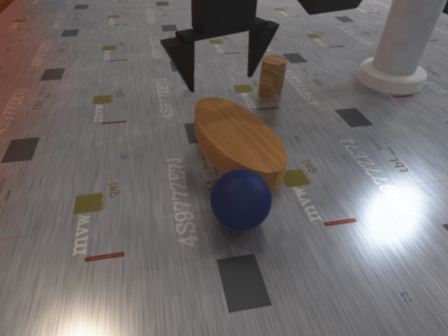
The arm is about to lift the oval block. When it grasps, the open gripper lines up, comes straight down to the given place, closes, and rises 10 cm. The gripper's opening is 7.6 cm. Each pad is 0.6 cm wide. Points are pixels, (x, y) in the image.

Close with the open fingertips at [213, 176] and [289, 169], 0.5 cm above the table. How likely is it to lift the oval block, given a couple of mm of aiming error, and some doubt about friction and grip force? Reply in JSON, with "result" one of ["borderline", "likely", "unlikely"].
{"result": "borderline"}
